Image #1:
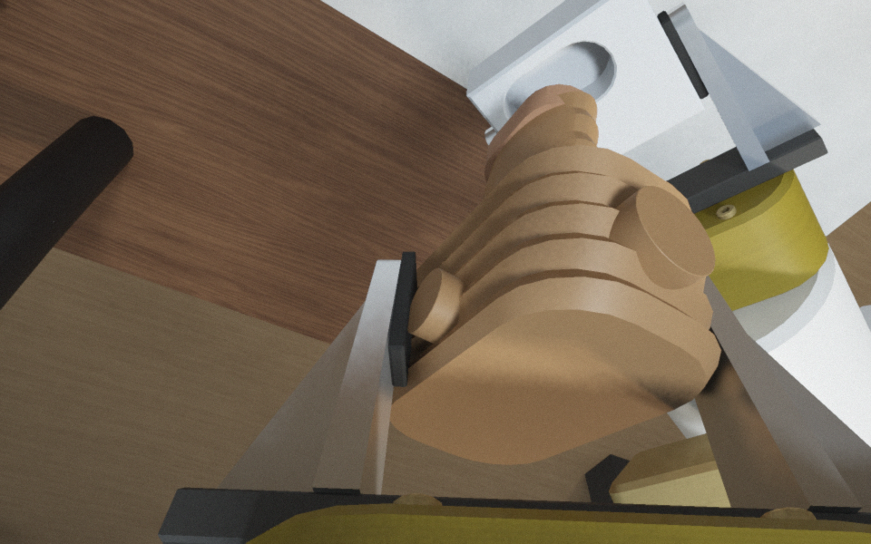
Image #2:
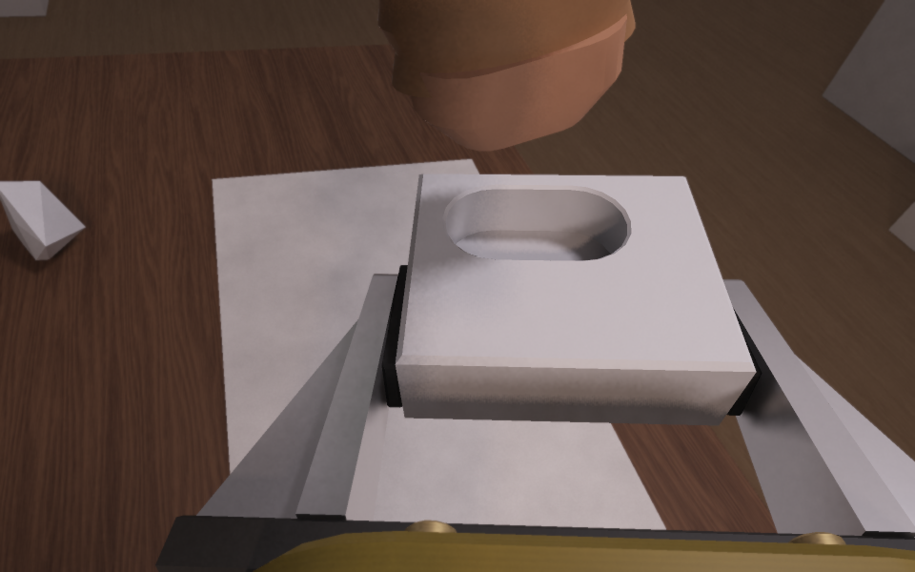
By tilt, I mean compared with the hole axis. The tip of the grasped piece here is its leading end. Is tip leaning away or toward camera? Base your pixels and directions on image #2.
away

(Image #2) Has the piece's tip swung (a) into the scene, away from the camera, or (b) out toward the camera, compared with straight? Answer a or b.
a

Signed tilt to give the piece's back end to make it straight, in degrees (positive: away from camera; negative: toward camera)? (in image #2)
+3°

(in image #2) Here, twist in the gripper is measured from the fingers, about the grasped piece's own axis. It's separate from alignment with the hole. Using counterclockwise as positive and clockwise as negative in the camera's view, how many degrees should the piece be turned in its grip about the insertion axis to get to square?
+31°

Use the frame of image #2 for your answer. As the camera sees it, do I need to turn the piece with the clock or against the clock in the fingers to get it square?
against

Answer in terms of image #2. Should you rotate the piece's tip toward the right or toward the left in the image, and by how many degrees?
Toward the left, 6°

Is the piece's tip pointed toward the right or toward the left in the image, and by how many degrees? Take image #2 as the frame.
Toward the right, 6°

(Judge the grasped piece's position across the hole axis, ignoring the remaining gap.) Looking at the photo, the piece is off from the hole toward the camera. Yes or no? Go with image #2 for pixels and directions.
No

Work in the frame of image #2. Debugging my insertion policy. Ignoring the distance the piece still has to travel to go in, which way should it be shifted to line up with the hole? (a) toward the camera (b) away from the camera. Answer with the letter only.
a

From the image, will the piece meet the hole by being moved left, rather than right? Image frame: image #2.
No

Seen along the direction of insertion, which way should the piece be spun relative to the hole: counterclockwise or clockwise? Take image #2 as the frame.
It should be spun clockwise.

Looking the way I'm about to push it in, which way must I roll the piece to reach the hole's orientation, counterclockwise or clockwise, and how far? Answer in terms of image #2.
Clockwise, 20°.

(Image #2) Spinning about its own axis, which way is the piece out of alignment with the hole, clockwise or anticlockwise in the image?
It's out anticlockwise.
